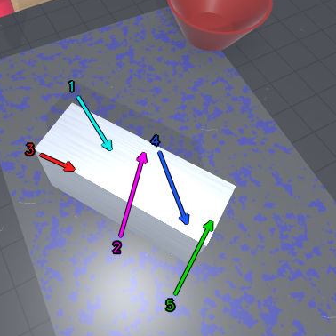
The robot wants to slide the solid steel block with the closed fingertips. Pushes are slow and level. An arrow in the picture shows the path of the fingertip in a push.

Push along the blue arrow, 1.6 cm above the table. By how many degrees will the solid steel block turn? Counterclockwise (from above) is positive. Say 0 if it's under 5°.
-26

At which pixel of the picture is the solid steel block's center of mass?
[131, 185]

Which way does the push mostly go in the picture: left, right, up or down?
down

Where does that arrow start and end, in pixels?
From [159, 152] to [186, 222]
